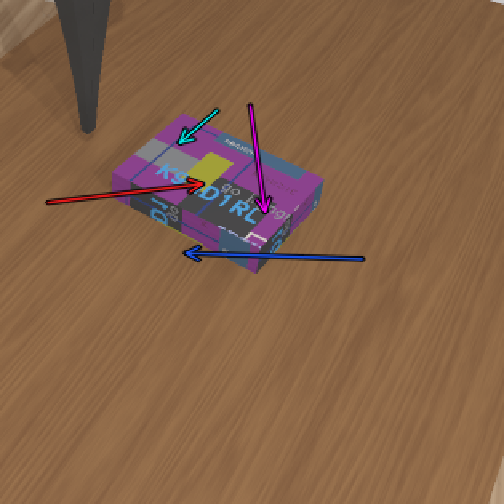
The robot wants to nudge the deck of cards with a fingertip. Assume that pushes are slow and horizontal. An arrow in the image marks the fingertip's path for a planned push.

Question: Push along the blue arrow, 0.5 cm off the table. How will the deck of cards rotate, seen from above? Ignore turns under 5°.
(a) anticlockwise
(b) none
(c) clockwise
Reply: c
